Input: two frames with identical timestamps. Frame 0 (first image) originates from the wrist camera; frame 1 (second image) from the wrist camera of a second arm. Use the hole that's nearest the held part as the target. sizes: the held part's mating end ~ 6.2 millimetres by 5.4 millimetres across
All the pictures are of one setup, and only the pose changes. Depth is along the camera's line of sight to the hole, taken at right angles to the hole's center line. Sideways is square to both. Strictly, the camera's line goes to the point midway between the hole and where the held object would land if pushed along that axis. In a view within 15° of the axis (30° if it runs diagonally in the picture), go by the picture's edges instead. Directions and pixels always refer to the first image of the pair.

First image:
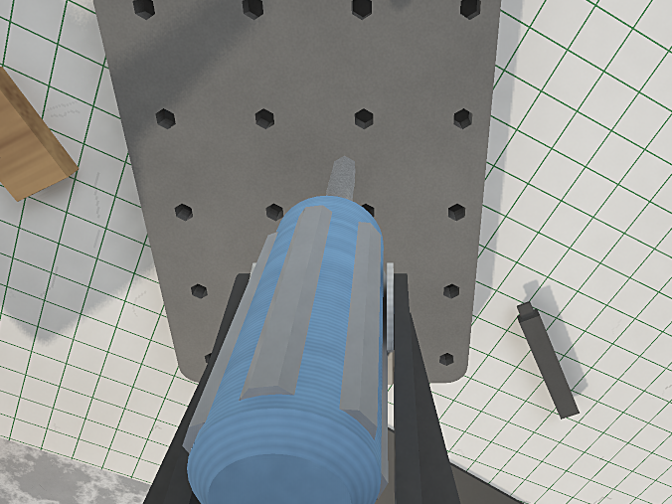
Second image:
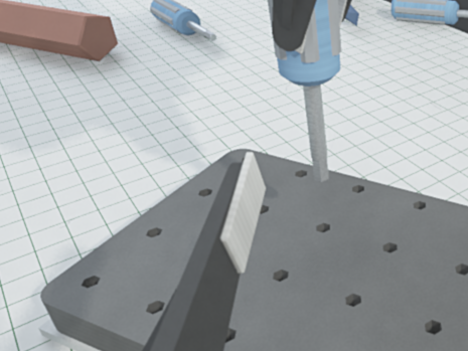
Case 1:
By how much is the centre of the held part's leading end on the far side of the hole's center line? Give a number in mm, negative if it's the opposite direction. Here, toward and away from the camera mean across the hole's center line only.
5
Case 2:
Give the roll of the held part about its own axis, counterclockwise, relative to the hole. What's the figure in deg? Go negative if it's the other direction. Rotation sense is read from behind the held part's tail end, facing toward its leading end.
0
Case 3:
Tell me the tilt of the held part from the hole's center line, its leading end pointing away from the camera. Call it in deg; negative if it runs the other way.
0
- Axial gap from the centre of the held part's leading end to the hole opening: 29 mm

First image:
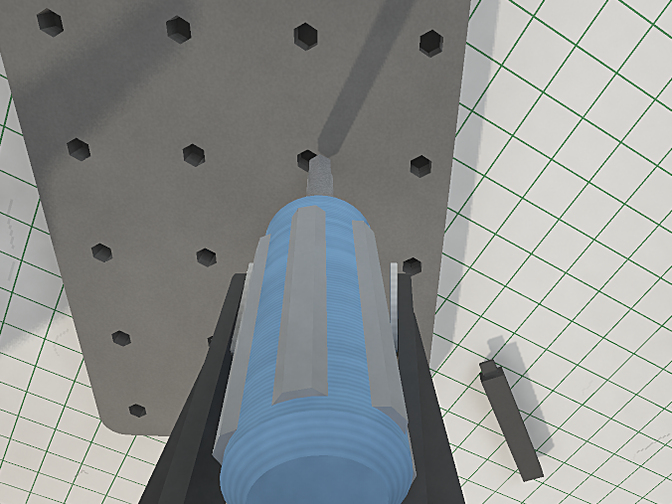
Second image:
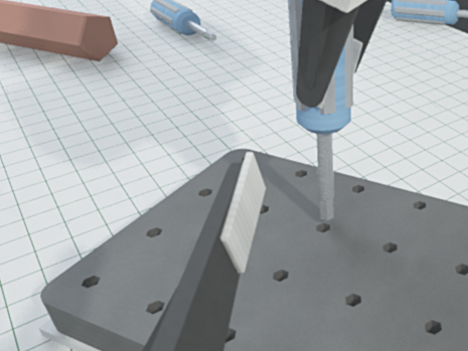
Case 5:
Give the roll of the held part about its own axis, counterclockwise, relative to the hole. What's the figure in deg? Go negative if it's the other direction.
3
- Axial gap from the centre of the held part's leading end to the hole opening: 3 mm

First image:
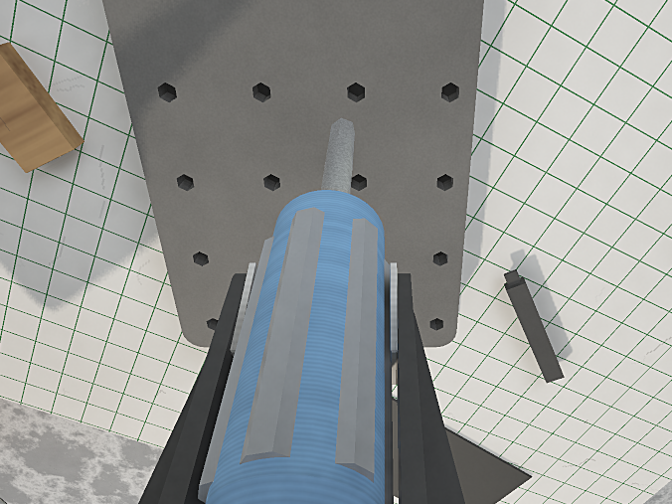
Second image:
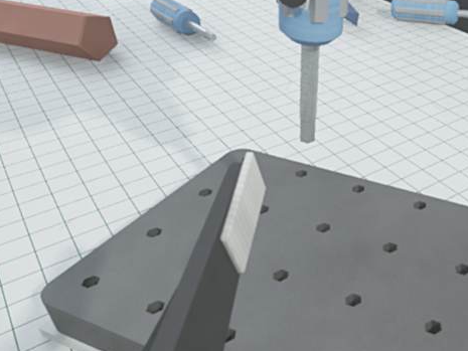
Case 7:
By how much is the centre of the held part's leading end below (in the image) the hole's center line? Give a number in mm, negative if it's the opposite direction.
-2
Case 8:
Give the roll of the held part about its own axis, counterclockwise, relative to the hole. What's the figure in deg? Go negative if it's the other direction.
7
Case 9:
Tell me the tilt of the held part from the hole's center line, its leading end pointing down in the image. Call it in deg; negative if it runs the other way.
-9
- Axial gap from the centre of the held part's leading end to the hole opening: 43 mm

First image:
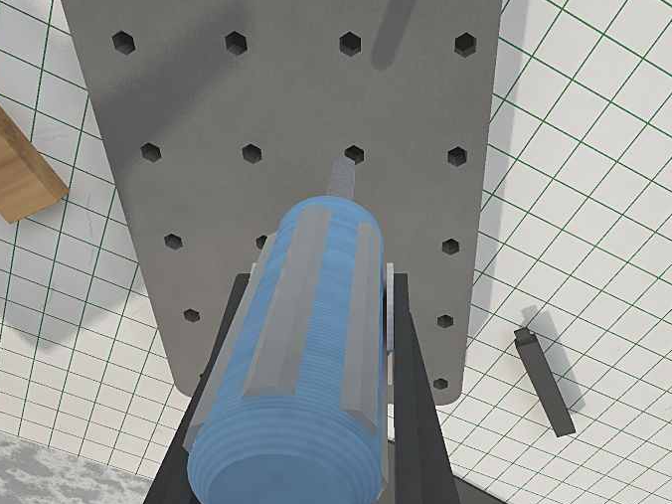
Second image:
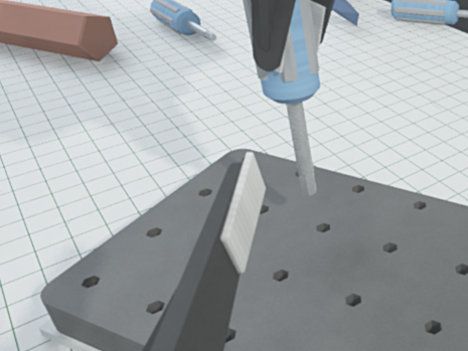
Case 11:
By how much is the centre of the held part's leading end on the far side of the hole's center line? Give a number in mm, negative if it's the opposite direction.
-4
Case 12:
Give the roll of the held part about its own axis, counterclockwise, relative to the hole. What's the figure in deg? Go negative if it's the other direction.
0
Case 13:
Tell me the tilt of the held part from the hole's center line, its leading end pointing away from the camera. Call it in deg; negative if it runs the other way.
5
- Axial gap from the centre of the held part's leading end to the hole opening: 17 mm

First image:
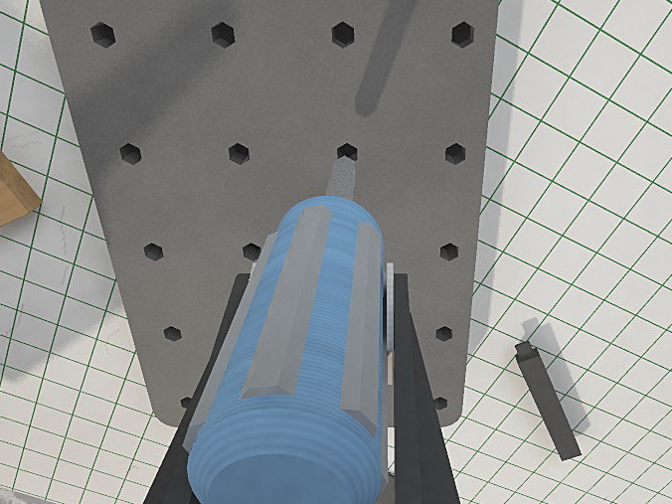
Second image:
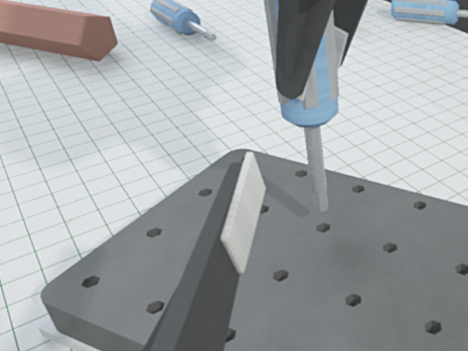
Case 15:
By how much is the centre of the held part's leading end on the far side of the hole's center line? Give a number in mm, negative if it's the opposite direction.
0
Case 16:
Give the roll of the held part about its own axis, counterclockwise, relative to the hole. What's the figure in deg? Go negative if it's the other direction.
0
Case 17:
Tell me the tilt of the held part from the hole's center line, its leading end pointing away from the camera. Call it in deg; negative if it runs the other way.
0
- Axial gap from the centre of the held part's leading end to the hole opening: 10 mm

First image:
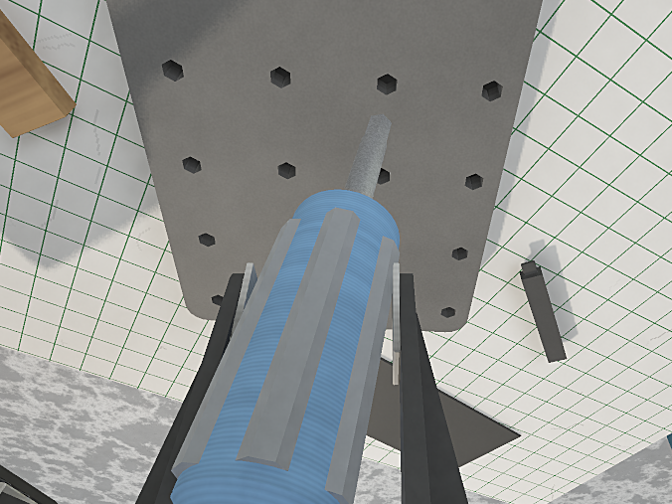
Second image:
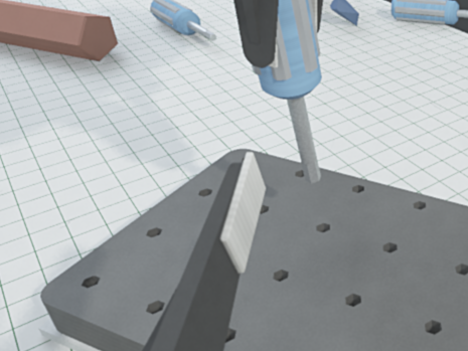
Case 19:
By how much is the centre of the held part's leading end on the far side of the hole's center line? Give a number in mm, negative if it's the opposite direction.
-1
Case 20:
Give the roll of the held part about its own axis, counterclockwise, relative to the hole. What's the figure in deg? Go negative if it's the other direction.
-13
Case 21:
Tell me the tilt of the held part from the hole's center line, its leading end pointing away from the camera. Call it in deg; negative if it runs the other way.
0
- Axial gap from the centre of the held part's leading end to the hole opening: 25 mm
